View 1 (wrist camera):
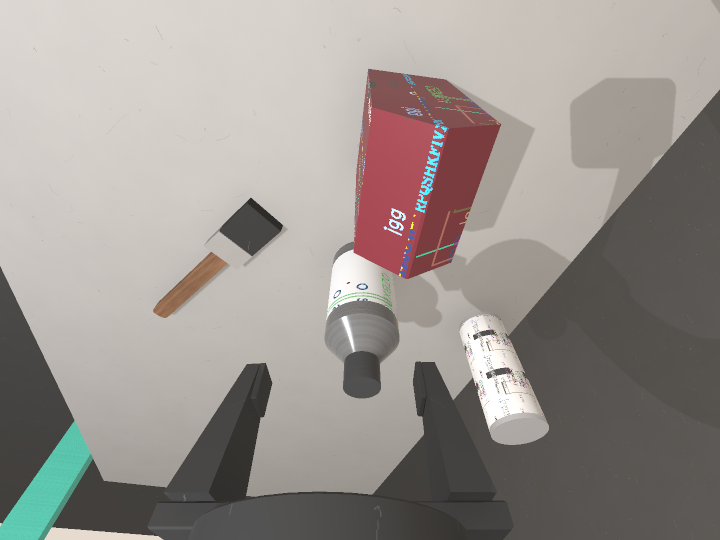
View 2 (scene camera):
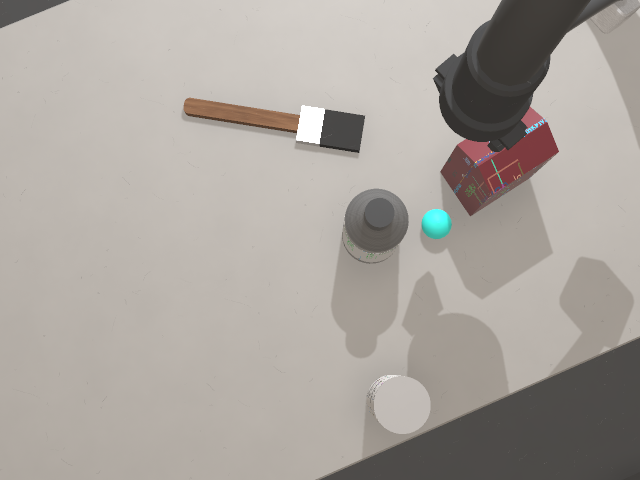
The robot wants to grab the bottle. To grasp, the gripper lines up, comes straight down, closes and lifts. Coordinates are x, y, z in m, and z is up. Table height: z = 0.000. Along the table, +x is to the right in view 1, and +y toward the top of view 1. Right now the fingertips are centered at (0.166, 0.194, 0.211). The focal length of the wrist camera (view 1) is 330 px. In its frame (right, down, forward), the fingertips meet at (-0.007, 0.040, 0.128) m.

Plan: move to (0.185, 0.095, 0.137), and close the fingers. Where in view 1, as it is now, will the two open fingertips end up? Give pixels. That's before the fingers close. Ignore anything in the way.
(338, 366) and (413, 366)

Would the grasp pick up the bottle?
Yes.
